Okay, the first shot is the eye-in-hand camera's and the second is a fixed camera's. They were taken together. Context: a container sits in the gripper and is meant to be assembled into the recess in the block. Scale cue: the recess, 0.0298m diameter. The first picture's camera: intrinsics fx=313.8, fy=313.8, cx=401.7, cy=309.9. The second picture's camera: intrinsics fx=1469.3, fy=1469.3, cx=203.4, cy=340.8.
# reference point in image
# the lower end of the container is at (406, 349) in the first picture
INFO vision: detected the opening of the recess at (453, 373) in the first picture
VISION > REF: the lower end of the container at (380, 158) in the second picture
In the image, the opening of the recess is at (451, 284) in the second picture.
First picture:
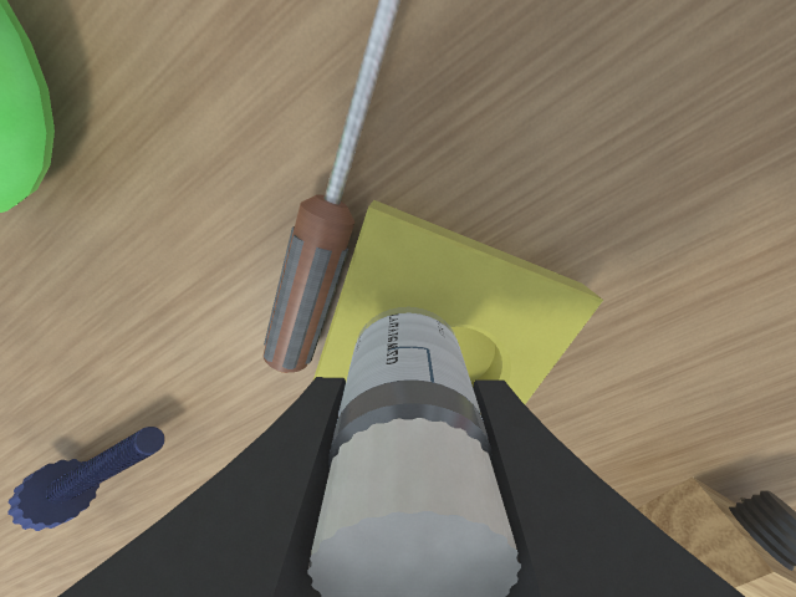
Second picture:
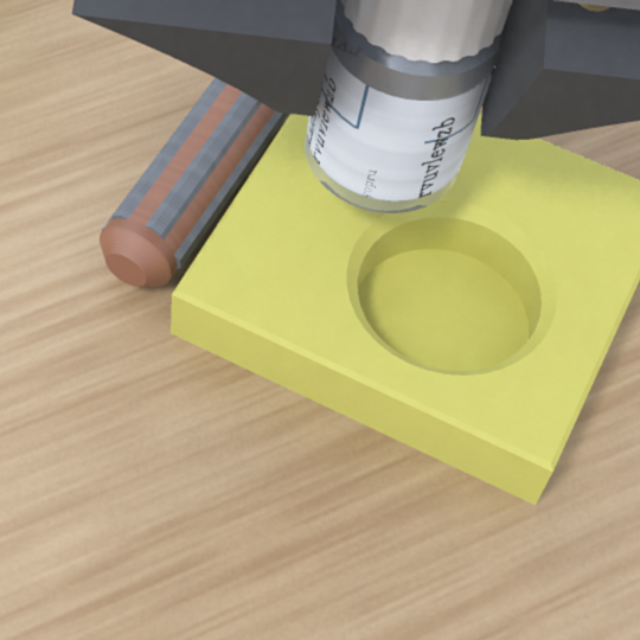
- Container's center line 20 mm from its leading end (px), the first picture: (408, 406)
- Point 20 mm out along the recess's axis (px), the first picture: (462, 426)
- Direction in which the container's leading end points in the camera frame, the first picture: [-0.01, -0.43, 0.90]
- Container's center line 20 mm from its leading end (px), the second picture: (403, 72)
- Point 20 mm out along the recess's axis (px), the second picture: (475, 209)
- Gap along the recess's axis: 1.04 cm
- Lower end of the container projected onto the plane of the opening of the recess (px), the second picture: (372, 198)
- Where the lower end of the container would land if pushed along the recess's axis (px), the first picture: (407, 327)
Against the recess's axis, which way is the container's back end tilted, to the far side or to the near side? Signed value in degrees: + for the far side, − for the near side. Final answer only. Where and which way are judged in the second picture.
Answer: 1
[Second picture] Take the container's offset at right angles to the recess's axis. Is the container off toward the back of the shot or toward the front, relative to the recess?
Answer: Toward the back
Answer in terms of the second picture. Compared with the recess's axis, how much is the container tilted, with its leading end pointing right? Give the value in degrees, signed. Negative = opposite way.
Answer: -2
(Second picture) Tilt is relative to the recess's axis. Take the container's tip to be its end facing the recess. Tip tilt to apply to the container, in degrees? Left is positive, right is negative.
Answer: -2°
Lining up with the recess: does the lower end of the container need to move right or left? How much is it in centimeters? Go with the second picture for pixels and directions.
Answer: Right, 1.60 cm
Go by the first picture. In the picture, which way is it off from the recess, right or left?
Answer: left
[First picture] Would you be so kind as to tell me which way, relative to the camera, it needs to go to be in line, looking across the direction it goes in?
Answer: Away from the camera
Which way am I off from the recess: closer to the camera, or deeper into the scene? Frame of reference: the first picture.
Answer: Closer to the camera.
